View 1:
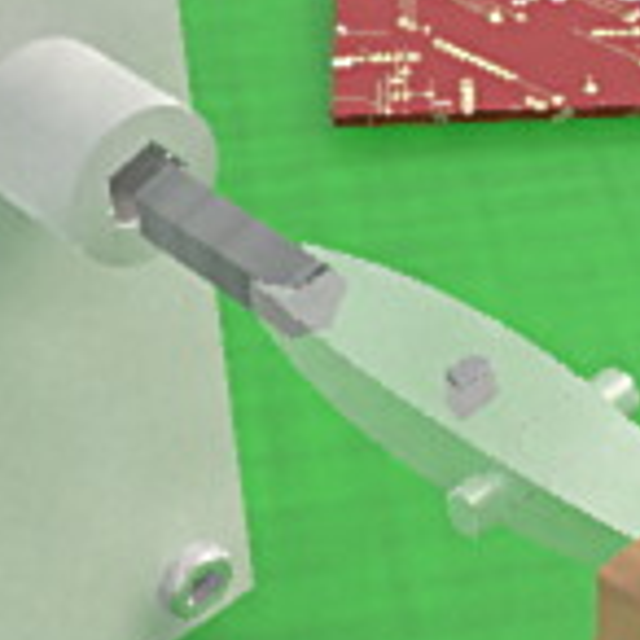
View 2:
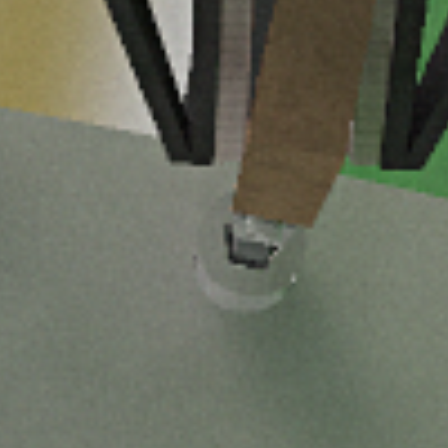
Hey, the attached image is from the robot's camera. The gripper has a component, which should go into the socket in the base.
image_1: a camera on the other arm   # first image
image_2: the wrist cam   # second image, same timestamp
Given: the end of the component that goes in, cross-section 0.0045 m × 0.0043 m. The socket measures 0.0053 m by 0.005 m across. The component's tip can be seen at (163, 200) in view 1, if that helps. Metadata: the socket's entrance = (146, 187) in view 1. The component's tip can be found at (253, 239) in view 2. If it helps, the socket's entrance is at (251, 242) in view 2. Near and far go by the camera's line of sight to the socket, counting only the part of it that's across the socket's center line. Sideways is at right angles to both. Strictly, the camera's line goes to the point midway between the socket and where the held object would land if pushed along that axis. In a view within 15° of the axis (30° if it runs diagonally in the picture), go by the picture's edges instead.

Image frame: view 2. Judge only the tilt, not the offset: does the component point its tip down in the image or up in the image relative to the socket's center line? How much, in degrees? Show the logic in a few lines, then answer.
Tip at (253, 239)
50 mm back along its center line: (301, 97)
If it were straight, that would be at (299, 97)
The difference has a component of 0.5 px down in the image
At about 15.02 px/mm, that's 0.5 / 15.02 = 0.0 mm
Its rear end leans asin(0.0 / 50) = 0° that way
Answer: 0°

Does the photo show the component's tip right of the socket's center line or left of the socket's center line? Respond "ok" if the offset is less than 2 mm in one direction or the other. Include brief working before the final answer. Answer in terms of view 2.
Tip at (253, 239), socket at (251, 242)
Gap along the axis ≈ 1.6 mm
Pushed straight in, it lands at (252, 243)
Its miss has a component of 0.8 px right
Scale that way ≈ 10.77 px/mm
Offset = 0.8 / 10.77 = 0.1 mm
Answer: ok

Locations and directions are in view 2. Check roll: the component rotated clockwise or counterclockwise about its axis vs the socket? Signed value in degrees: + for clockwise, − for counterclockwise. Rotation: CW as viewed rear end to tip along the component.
0

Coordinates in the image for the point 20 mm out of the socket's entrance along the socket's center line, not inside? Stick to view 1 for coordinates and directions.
(382, 343)

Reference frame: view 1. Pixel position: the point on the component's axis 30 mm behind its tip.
(544, 453)

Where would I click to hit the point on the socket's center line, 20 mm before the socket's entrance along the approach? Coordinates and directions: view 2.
(265, 198)

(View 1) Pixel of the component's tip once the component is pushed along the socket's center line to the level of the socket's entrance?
(145, 188)
